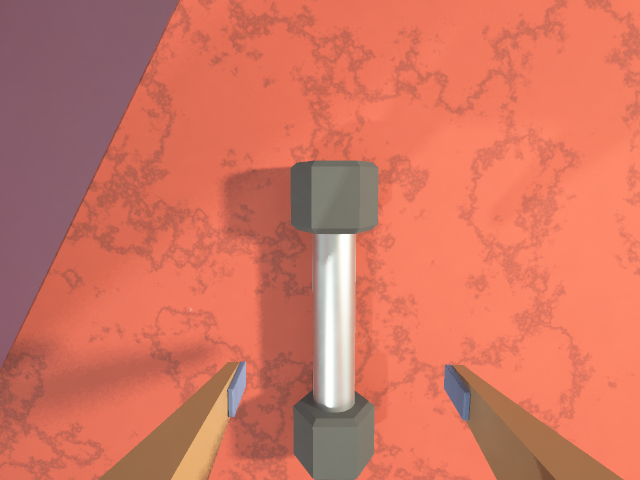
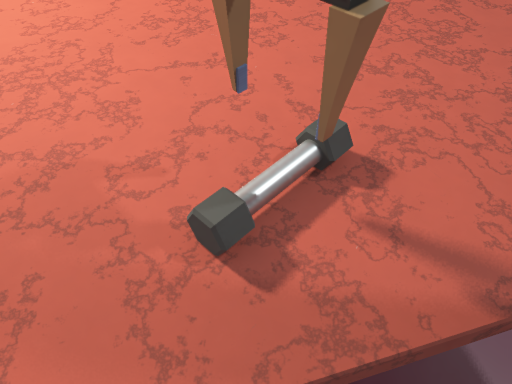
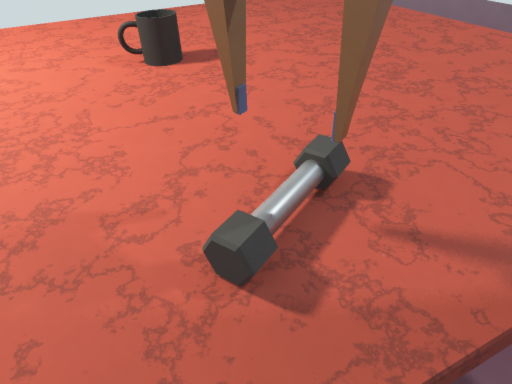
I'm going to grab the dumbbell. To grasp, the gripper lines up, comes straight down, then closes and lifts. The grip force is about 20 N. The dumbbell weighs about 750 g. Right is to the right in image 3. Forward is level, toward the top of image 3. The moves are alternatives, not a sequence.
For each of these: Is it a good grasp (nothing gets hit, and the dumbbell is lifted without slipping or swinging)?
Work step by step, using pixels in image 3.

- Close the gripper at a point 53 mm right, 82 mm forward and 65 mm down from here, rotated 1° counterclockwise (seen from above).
Open fingertips: (297, 134) and (368, 154)
Their height above the table: 26 mm
Way in: clear.
Between the pads: nothing. They close 6 mm to the side of it.
Answer: No.

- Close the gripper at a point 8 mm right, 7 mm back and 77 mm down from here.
Open fingertips: (256, 194) and (335, 226)
Their height above the table: 14 mm
Way in: clear.
The fingers overlap it by 19 mm from their tips.
Width at the pads: 23 mm
Once gripped, the pads press on it head-on.
Weight: about 750 g
Center of mass: (286, 198), 2 mm horizontally from the middle of where it's gripped
The pads can hold that.
Answer: Yes.
